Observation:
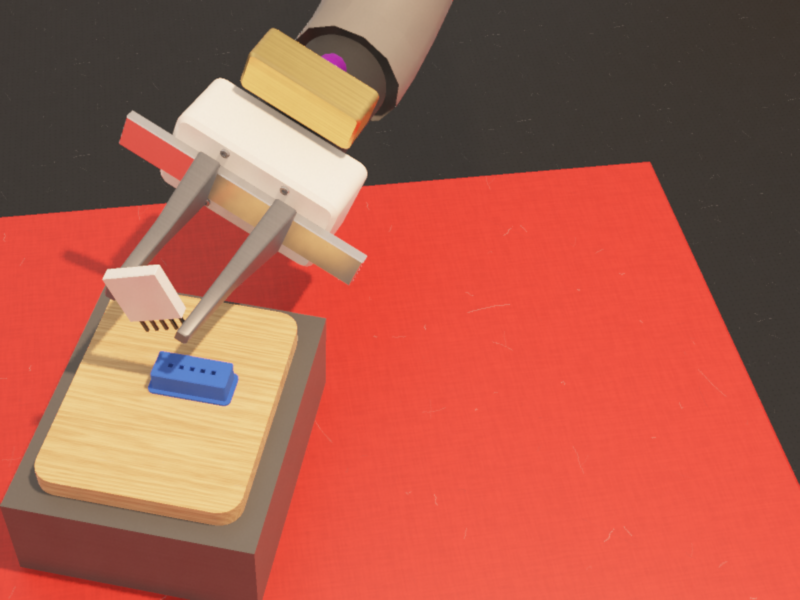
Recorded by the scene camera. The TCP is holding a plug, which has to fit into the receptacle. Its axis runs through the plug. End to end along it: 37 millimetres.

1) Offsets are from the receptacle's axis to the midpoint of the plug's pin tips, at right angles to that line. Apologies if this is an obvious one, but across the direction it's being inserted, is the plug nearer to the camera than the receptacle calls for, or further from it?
further
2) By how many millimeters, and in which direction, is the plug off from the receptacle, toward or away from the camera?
5.9 mm away from the camera
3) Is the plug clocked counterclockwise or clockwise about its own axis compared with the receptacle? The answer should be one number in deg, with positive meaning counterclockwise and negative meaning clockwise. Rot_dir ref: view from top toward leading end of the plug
-1
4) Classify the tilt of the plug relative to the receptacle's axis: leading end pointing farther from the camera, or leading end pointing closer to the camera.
closer
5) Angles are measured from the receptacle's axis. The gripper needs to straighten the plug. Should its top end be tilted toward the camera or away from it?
toward
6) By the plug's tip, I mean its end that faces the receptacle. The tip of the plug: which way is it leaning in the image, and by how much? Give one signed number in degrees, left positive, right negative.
-19°
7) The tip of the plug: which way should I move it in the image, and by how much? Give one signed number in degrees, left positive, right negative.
19°
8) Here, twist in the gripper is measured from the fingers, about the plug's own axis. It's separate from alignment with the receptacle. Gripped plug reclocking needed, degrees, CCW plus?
-15°
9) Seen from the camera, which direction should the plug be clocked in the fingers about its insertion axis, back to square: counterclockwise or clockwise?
clockwise
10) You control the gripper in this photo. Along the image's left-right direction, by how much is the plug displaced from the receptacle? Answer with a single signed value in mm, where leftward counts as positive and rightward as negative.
+8.8 mm
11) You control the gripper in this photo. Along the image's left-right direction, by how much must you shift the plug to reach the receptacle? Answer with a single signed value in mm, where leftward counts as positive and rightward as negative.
-8.8 mm
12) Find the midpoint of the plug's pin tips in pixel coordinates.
[167, 329]
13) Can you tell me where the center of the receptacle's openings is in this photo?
[191, 368]
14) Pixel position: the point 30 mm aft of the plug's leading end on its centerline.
[137, 282]
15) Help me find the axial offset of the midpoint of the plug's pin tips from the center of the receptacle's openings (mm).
22.9 mm
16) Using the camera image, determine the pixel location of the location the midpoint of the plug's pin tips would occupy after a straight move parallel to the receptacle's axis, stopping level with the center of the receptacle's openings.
[171, 361]
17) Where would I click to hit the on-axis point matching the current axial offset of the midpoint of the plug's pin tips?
[188, 336]
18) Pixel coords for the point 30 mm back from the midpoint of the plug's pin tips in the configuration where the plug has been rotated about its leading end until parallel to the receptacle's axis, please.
[161, 283]
